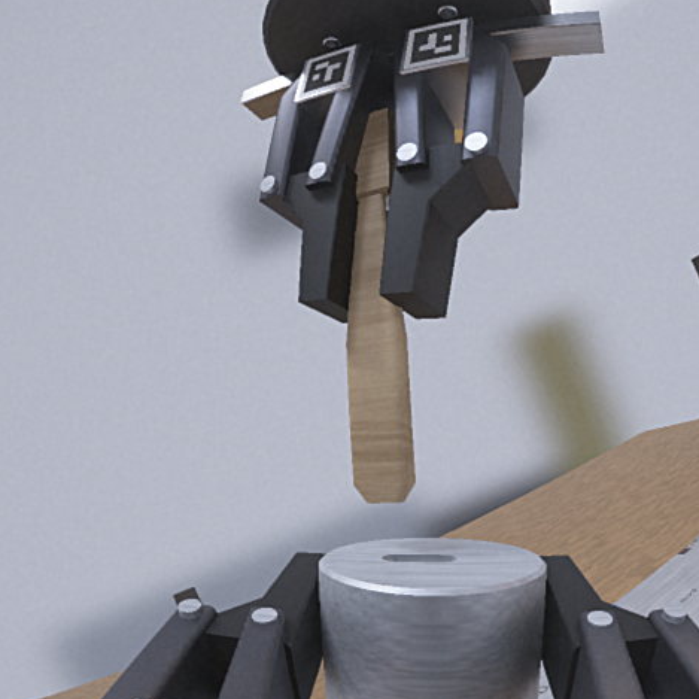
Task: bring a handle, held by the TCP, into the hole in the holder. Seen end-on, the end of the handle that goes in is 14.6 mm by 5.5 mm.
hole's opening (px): [419, 558]
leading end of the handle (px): [385, 502]
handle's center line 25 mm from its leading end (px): [378, 387]
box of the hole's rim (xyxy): [381, 554, 457, 562]
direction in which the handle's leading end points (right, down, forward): [0.06, 1.00, -0.03]
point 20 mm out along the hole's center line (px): [420, 465]
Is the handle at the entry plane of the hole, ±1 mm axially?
no
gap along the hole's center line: 12 mm
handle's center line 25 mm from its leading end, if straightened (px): [387, 387]
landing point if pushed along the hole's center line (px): [385, 554]
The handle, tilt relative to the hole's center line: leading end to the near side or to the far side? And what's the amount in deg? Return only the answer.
0 degrees
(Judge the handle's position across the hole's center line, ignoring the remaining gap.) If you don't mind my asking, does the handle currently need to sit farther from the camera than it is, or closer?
closer
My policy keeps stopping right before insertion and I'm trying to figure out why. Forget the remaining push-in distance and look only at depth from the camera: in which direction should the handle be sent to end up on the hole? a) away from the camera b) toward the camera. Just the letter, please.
b
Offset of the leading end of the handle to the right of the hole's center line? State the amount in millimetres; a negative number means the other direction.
-7
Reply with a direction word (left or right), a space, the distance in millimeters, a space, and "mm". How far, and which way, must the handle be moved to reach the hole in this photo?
right 7 mm
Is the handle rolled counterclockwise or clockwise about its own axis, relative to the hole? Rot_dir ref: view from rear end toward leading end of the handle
clockwise
